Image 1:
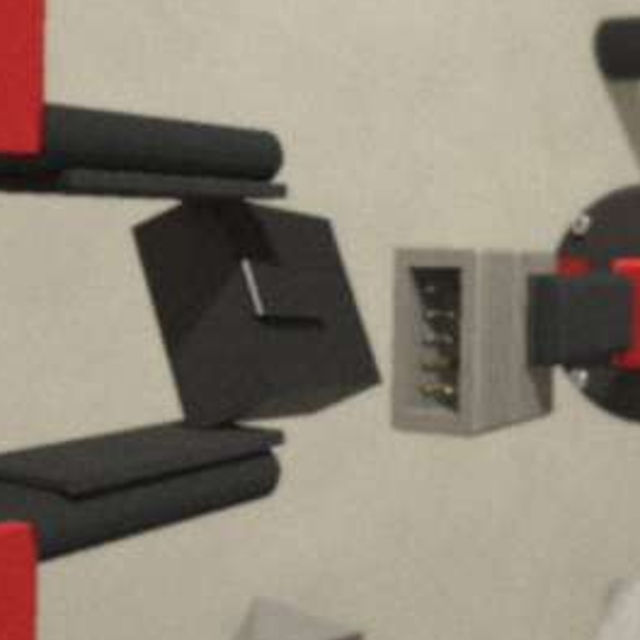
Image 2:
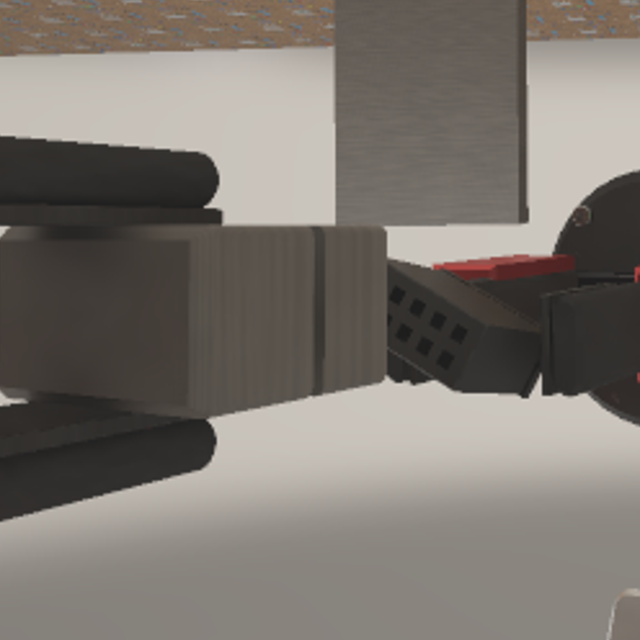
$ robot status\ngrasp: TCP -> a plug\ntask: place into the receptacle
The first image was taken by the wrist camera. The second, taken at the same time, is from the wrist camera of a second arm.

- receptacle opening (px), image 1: (432, 340)
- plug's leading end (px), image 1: (322, 315)
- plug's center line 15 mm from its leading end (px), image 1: (241, 311)
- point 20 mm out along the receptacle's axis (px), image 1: (338, 351)
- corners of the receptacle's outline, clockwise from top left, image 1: (407, 266), (462, 267), (459, 416), (404, 411)
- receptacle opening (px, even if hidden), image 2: (288, 300)
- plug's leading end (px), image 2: (410, 320)
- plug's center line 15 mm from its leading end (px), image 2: (466, 328)
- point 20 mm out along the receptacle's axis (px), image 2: (404, 290)
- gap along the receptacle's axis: 27.8 mm
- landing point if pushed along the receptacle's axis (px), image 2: (252, 340)
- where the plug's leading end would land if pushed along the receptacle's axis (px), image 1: (458, 306)

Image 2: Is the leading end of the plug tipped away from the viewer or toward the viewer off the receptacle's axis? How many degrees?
6° toward

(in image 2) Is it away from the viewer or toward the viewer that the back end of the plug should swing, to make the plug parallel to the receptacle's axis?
toward

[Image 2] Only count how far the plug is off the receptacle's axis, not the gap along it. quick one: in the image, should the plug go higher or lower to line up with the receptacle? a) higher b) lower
a

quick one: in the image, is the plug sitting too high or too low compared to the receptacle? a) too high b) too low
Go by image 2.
b

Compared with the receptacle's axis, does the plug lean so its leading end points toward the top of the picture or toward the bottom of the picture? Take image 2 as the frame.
up

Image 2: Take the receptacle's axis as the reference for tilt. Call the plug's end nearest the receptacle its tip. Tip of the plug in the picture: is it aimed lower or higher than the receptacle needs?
higher

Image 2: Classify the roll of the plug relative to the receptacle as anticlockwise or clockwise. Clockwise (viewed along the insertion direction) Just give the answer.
anticlockwise

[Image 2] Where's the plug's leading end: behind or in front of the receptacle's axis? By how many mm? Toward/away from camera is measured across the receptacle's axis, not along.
6.3 mm behind

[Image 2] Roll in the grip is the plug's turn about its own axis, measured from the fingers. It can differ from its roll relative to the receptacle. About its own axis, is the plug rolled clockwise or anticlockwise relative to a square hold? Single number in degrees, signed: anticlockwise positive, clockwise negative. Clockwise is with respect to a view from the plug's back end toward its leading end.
24

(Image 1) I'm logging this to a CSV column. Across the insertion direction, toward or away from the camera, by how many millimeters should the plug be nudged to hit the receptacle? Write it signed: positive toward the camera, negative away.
-5.6
